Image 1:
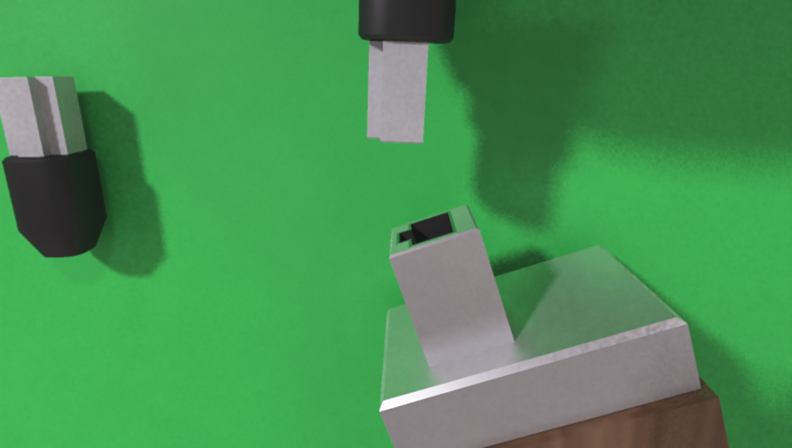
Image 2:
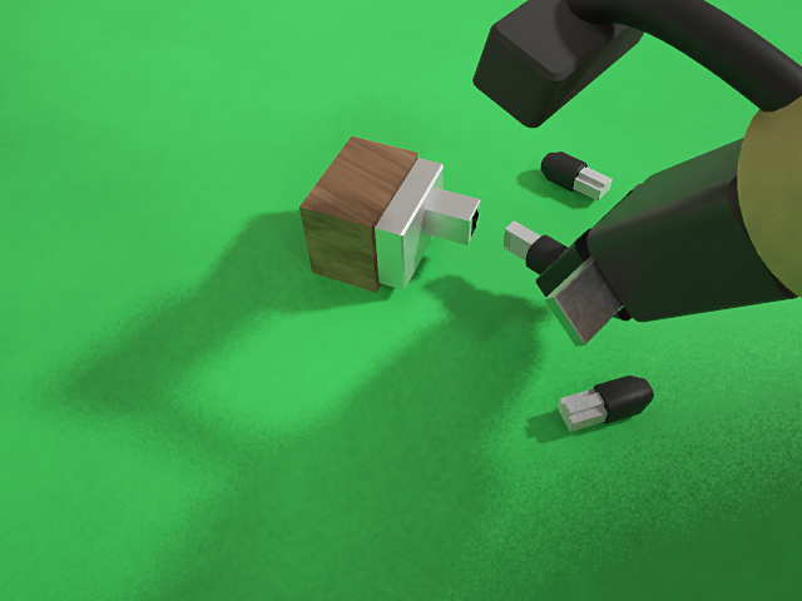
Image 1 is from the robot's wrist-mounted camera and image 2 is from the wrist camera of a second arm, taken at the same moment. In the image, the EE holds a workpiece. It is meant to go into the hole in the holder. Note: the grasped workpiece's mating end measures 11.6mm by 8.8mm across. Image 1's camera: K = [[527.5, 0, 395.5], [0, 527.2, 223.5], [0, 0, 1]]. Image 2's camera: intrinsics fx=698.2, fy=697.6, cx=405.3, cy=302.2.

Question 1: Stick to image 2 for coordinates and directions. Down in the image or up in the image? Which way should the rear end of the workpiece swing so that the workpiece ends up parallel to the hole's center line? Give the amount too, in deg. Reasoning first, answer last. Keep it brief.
Tip at x=508, y=233
20 mm back along its center line: x=544, y=255
If it were straight, that would be at x=552, y=245
The difference has a component of 11.6 px down in the image
At about 2.33 px/mm, that's 11.6 / 2.33 = 5.0 mm
Its rear end leans asin(5.0 / 20) = 14° that way, so its tip points up in the image
Answer: 14° up

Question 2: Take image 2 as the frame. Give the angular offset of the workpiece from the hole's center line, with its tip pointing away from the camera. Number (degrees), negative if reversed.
16

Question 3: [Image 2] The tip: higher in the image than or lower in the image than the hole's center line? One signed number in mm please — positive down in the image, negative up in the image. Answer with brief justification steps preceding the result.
Tip at x=508, y=233, hole at x=474, y=222
Gap along the axis ≈ 16.0 mm
Pushed straight in, it lands at x=474, y=224
Its miss has a component of 1.9 px down in the image
Scale that way ≈ 2.25 px/mm
Offset = 1.9 / 2.25 = 0.8 mm
Answer: 0.8
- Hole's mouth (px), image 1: x=430, y=228
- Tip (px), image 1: x=401, y=137
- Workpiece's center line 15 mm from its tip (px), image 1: x=405, y=41
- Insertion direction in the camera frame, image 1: [0.32, 0.91, 0.26]
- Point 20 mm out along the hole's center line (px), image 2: x=517, y=234
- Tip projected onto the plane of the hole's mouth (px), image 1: x=431, y=225
